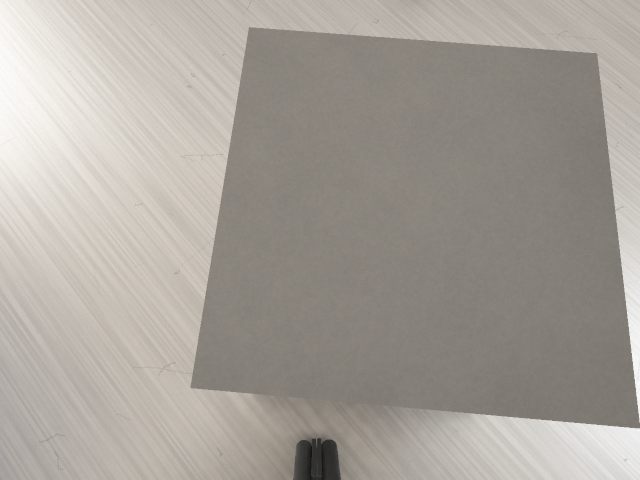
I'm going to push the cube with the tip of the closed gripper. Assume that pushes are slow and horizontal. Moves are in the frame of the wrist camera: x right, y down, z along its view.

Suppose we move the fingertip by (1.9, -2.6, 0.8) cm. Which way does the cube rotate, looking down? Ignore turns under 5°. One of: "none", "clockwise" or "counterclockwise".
counterclockwise
